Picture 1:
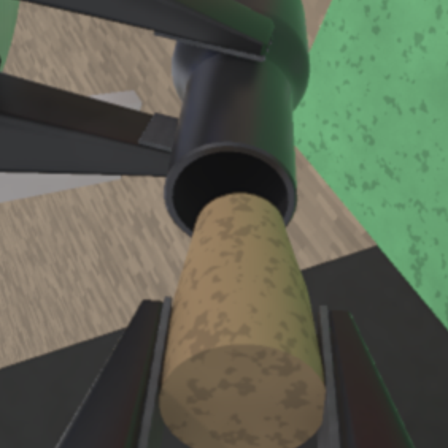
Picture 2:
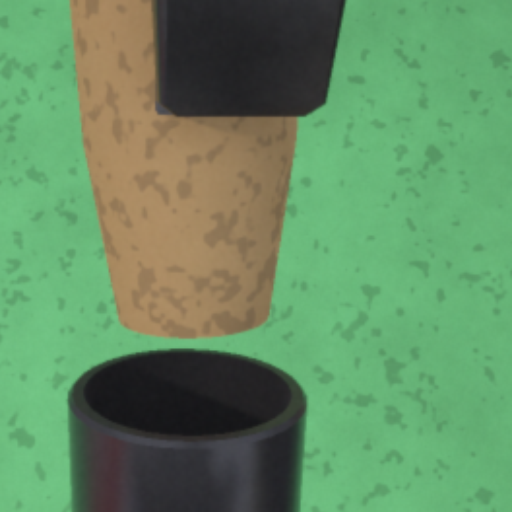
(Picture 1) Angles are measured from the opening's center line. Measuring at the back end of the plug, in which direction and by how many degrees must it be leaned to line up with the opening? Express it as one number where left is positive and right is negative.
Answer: +3°

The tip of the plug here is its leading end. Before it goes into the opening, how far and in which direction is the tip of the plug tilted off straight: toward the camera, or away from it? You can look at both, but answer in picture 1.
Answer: 2° away from the camera

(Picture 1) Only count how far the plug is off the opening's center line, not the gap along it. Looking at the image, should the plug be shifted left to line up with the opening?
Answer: Yes

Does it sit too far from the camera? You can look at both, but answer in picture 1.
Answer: Yes.

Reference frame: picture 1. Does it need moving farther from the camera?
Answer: No.

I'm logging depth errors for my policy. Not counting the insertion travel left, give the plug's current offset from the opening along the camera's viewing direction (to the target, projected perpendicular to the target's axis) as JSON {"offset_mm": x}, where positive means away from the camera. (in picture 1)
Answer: {"offset_mm": 0.6}
